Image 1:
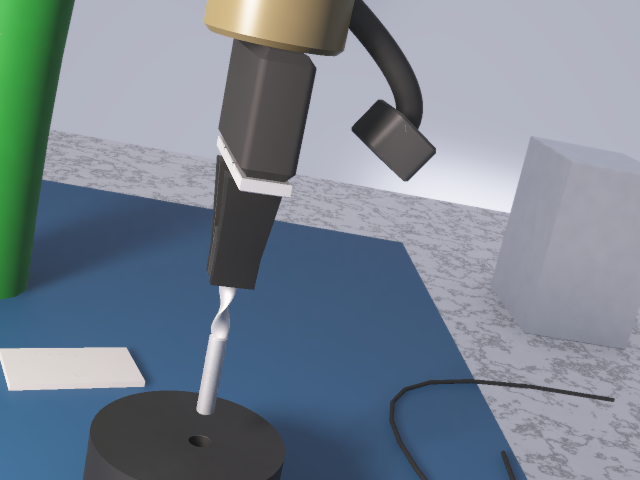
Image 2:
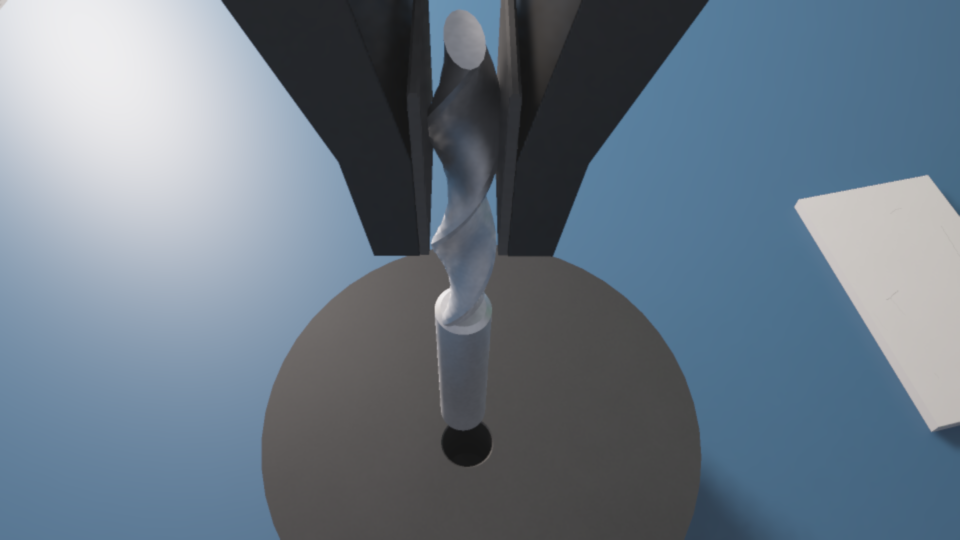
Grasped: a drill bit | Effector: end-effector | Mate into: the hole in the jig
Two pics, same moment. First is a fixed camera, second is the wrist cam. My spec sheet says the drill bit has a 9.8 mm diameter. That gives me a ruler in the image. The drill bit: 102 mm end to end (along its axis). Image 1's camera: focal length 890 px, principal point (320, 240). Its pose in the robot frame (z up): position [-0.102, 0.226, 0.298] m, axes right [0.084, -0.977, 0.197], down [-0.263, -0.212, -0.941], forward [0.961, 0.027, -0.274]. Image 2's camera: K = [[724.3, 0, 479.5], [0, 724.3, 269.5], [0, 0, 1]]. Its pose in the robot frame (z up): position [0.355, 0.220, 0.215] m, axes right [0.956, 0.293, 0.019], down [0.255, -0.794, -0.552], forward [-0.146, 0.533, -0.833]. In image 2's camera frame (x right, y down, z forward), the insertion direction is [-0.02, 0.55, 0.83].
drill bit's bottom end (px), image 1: (204, 411)
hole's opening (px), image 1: (199, 440)
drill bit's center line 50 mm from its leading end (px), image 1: (220, 328)
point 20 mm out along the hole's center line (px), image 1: (205, 408)
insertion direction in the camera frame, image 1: [-0.20, 0.94, 0.27]
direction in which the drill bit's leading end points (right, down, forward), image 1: [-0.20, 0.94, 0.27]
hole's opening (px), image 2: (467, 441)
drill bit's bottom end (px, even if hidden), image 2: (463, 410)
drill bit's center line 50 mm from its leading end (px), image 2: (463, 293)
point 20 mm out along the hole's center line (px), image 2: (467, 409)
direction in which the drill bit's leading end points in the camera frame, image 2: [-0.02, 0.55, 0.83]
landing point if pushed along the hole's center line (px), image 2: (463, 440)
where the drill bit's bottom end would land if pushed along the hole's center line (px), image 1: (199, 441)
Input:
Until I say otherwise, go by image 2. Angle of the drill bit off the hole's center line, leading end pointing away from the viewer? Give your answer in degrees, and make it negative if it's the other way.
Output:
0
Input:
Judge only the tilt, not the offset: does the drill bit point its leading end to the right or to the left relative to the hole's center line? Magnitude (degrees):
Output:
0 degrees
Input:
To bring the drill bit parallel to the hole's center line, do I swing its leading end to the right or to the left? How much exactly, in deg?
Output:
0 degrees
